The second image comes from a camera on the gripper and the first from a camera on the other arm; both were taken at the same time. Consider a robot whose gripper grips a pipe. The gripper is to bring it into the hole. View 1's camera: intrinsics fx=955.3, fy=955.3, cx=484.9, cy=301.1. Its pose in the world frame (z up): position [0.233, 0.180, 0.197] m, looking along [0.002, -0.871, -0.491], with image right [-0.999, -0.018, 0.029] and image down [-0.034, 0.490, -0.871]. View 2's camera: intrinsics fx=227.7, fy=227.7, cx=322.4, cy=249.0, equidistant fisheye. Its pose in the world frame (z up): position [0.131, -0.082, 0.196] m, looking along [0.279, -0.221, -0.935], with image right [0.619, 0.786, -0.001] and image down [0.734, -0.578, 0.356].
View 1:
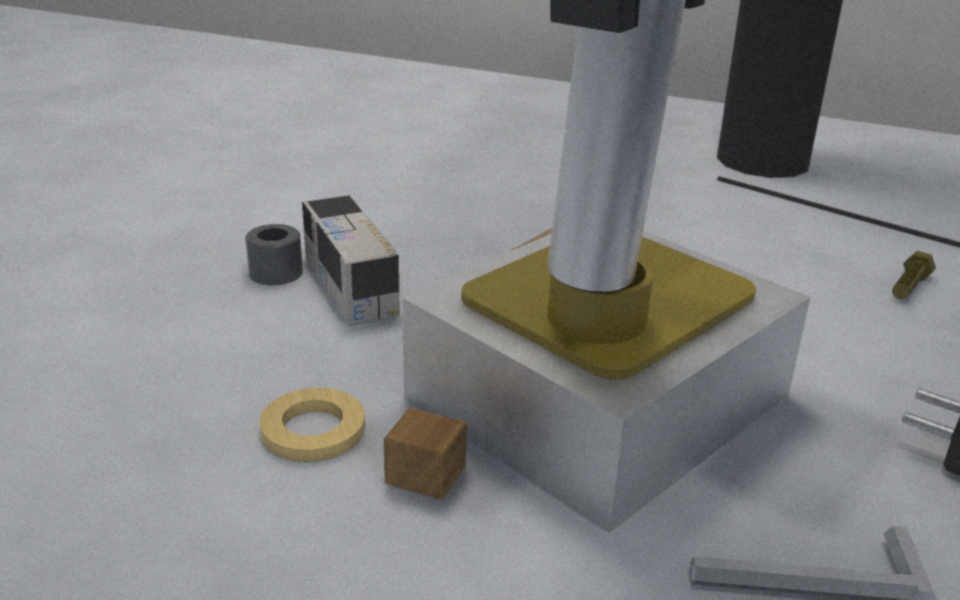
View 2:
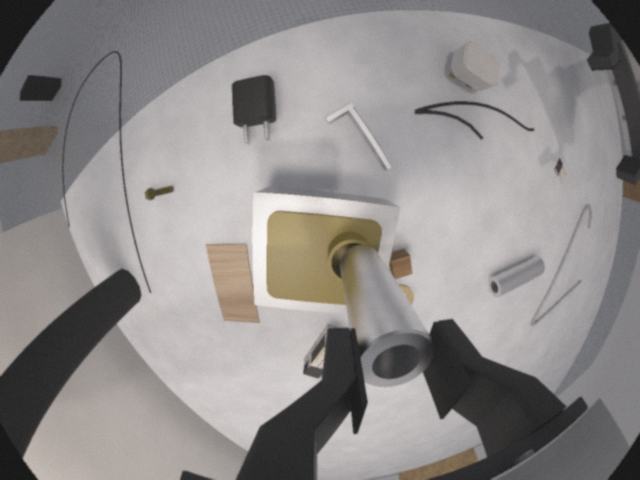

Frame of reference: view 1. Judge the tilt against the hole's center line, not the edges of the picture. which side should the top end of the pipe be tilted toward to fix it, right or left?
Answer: left
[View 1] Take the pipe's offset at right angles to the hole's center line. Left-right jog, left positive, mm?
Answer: -3.6 mm
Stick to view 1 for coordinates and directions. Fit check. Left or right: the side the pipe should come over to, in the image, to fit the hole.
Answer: Right
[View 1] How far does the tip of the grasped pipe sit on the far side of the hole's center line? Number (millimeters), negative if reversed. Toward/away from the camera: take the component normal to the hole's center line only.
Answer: -4.6
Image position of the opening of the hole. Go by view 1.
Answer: [601, 269]
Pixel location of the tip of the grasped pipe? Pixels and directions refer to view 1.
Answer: [591, 268]
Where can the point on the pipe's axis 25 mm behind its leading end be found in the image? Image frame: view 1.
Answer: [601, 200]
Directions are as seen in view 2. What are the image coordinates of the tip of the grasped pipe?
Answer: [360, 264]
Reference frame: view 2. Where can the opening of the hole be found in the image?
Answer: [352, 262]
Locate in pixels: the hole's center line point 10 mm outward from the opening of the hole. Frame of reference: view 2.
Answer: [354, 268]
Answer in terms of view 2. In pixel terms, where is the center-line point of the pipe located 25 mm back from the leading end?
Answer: [366, 280]
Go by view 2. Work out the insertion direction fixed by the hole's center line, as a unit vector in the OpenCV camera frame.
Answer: [0.00, -0.36, 0.93]
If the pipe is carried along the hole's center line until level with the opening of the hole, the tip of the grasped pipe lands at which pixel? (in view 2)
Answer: [360, 263]
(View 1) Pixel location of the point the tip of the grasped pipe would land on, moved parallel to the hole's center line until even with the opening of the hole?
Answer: [590, 274]
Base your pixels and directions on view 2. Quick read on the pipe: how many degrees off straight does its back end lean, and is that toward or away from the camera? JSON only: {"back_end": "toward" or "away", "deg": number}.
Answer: {"back_end": "toward", "deg": 3}
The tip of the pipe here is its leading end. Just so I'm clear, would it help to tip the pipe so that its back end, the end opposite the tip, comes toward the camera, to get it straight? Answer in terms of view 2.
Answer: No
